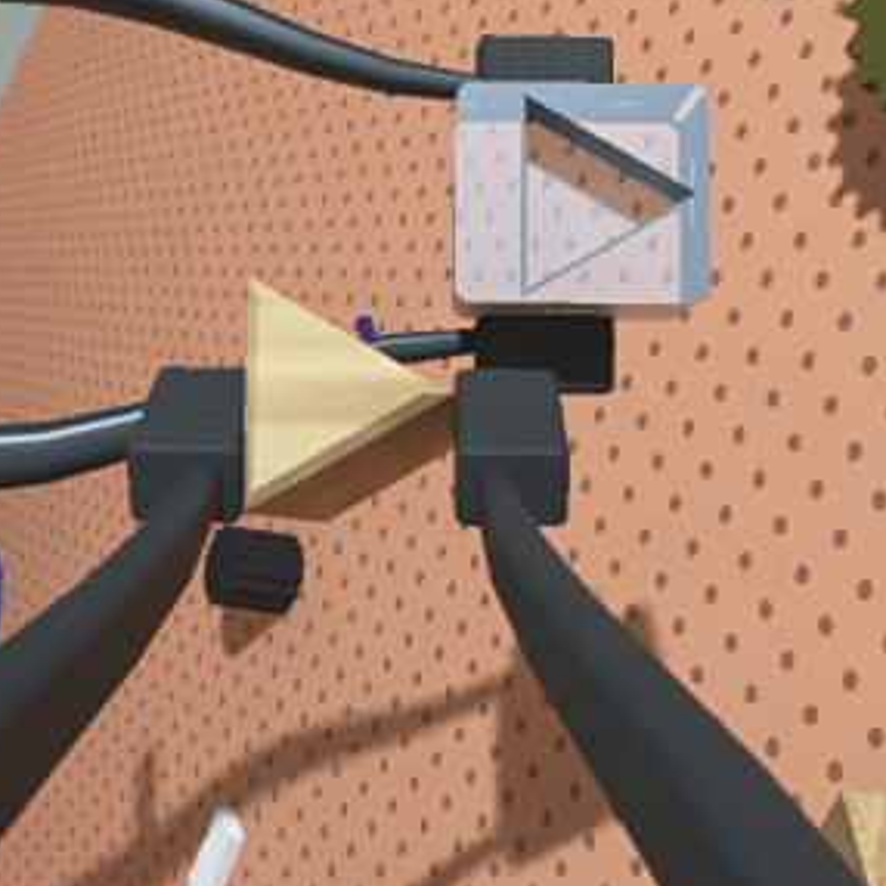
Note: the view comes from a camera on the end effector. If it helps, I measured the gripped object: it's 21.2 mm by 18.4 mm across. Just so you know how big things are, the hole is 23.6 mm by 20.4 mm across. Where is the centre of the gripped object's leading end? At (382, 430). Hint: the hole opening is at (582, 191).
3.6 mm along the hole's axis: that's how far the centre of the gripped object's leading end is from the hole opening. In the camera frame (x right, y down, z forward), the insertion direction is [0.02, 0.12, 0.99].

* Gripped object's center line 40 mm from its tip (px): (321, 398)
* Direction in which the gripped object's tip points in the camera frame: [0.13, 0.17, 0.98]
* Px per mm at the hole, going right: 8.4
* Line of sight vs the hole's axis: 11 deg
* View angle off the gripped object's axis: 9 deg
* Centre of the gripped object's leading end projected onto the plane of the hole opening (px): (382, 430)
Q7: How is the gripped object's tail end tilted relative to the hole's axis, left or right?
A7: Left
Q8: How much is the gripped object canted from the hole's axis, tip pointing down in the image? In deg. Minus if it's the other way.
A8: 3
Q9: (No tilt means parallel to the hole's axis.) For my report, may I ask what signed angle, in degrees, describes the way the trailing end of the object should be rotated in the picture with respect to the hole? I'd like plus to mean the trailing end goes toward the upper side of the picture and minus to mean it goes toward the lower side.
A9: -3°
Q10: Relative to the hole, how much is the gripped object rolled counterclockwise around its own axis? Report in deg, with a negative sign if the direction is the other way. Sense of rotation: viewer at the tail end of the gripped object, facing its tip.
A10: 0
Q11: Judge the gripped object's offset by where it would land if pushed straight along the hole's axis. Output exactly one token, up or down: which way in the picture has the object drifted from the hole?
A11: down
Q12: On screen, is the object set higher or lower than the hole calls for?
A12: lower
